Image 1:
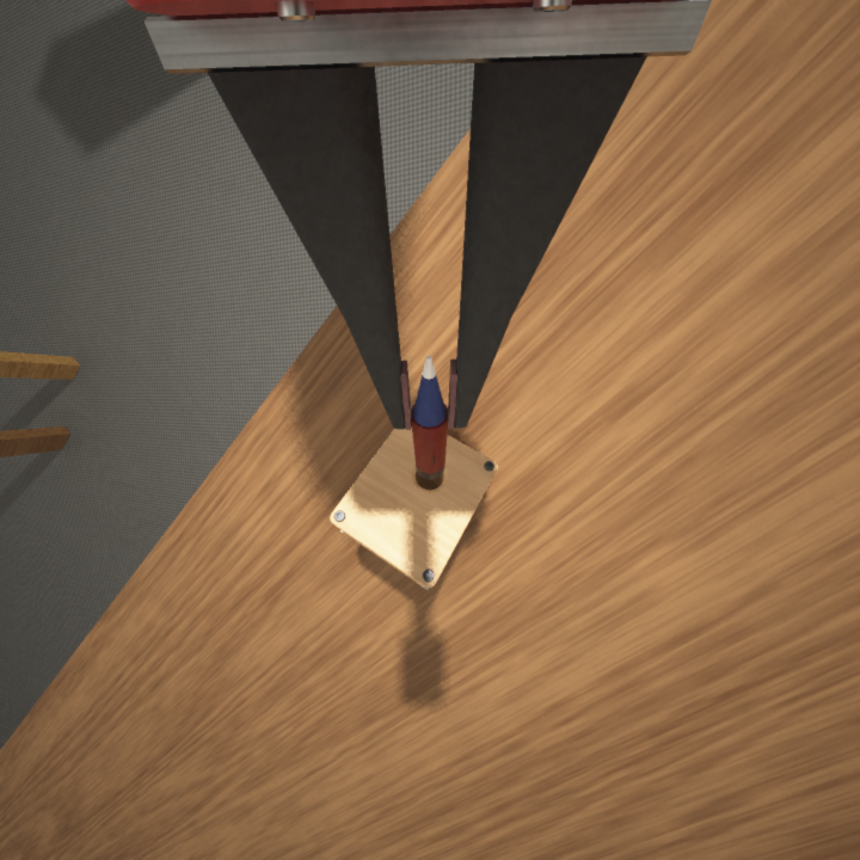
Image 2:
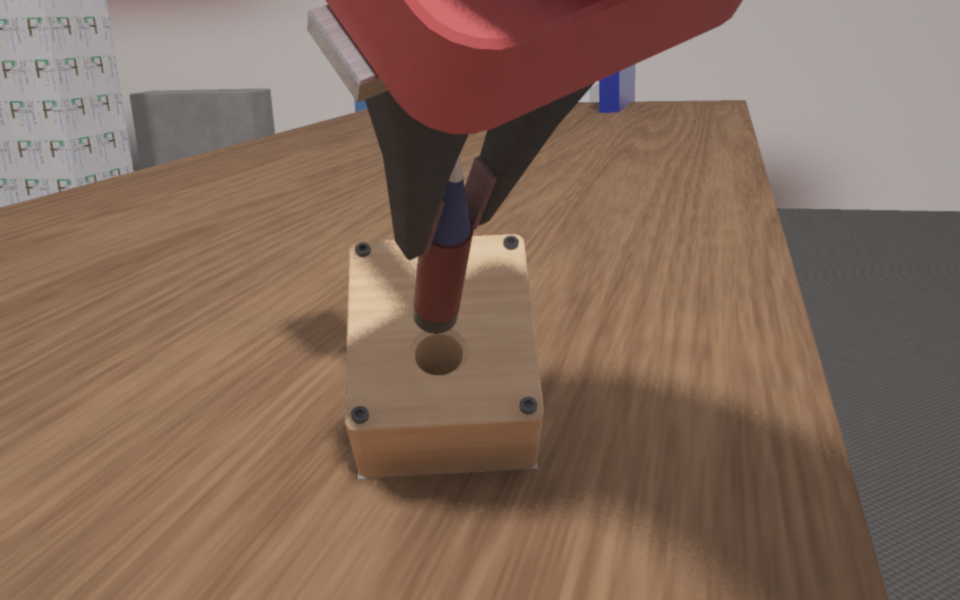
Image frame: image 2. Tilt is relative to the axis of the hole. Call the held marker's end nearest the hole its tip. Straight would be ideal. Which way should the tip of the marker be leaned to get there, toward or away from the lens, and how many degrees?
Toward the lens, 3°
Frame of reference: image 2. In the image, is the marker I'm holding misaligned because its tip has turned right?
No
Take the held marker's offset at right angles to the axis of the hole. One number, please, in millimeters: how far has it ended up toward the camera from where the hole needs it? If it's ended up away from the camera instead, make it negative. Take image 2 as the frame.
-2 mm
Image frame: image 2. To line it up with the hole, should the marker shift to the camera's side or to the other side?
the camera's side
